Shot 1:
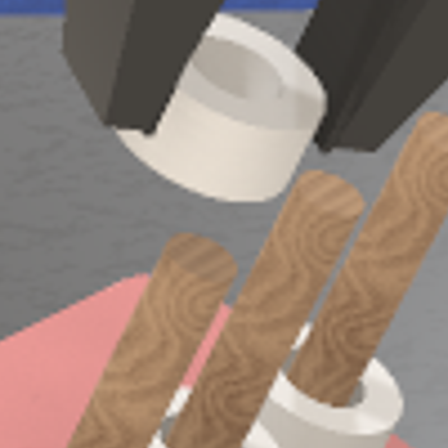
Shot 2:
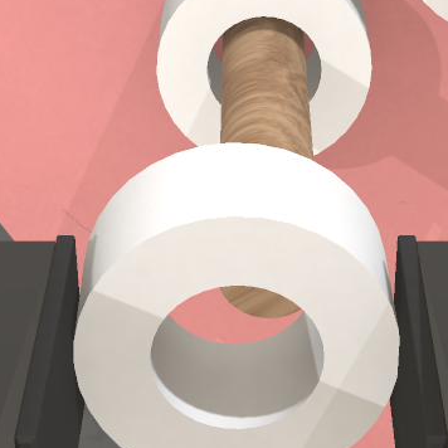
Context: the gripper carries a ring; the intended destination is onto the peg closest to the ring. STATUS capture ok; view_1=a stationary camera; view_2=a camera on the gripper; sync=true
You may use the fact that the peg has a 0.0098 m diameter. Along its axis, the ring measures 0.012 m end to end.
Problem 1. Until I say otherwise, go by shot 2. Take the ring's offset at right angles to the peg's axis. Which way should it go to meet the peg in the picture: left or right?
Right

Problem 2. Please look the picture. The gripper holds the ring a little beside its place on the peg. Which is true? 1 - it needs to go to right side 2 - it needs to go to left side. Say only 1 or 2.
1

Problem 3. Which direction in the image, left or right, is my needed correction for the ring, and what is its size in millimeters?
Right, 3.0 mm

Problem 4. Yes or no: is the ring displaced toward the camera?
Yes
